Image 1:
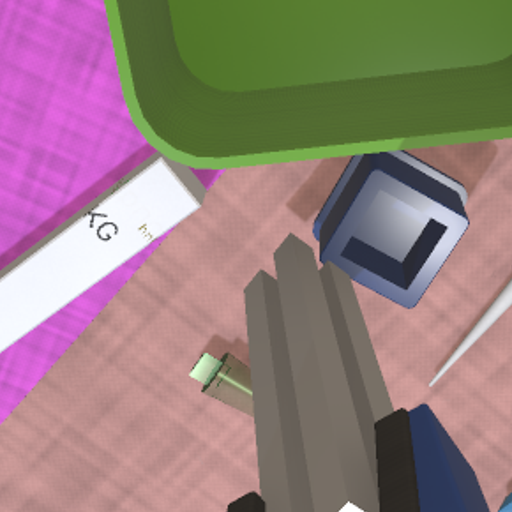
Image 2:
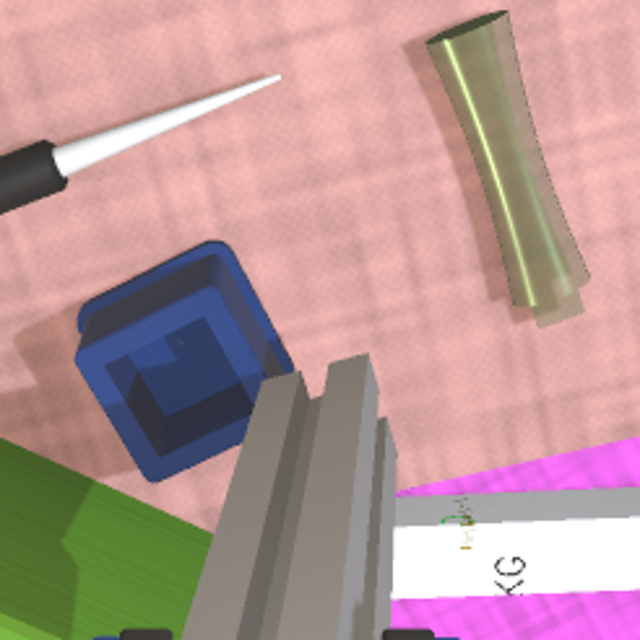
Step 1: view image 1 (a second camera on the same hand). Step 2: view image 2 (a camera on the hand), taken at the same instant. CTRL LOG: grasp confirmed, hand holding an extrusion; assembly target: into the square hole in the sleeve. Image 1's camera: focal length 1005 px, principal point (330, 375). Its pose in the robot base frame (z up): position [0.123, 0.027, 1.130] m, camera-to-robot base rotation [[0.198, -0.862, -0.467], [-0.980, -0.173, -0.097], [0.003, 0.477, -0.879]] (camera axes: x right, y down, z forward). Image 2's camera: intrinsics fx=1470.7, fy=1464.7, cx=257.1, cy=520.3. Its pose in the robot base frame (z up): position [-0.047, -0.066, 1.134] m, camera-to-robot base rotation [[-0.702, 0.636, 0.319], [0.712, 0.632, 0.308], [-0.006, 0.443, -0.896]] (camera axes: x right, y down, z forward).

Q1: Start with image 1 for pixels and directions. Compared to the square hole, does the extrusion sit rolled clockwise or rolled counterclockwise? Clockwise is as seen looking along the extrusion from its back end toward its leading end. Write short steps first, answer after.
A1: Across its leading end, its midline runs from (273, 310) to (320, 254)
Matched to the square hole, that would run from (279, 313) to (315, 250)
So it's rolled about 10° clockwise
Answer: Clockwise
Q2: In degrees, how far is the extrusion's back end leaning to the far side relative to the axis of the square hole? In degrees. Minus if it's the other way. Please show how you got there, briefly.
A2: If it were straight, the extrusion would be seen about 23° from end-on
It's seen about 23° from end-on
Its back end leans 23 - 23 = 0°
Answer: 0
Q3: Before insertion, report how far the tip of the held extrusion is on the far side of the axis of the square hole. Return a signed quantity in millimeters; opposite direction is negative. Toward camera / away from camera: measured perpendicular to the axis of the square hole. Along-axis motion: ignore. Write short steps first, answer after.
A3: Image 1: leading end at (296, 282), square hole at (393, 241)
Image 2: leading end at (330, 416), square hole at (181, 388)
Let g be the gap along the axis, d the offset away from image 1's camera, and s the offset to the right in image 1
s ≈ -25.9 mm
In image 1 it looks 6.4 mm out along the axis: 0.36 g + 0.92 d + 0.13 s = 6.4
In image 2 it looks 1.1 mm out along the axis: 0.37 g - 0.87 d - 0.34 s = 1.1
Solving: g = 2.2 mm, d = 9.8 mm
Answer: 9.8
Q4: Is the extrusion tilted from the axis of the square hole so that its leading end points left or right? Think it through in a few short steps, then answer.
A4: Leading end at (296, 282)
50 mm back along its center line: (314, 368)
If it were straight, that would be at (290, 371)
The difference has a component of 23.8 px right
At about 4.51 px/mm, that's 23.8 / 4.51 = 5.3 mm
Its back end leans asin(5.3 / 50) = 6° that way, so its leading end points left
Answer: Left
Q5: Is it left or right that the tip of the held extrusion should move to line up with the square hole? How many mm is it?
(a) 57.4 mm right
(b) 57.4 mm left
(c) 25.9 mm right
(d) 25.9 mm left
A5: c
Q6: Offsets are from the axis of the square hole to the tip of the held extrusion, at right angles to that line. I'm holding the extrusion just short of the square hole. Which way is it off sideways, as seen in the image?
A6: Left.
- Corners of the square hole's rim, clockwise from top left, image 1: (380, 189), (448, 227), (406, 290), (339, 255)
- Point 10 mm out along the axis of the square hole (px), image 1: (396, 255)
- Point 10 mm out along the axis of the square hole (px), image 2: (178, 409)
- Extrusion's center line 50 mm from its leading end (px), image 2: (312, 526)
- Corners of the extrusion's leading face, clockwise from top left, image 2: (262, 380), (368, 352), (397, 452), (293, 478)
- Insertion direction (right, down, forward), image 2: [0.01, -0.44, 0.90]
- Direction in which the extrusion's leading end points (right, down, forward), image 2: [0.10, -0.40, 0.91]
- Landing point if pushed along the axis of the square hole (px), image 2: (330, 413)
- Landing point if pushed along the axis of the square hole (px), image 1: (296, 279)
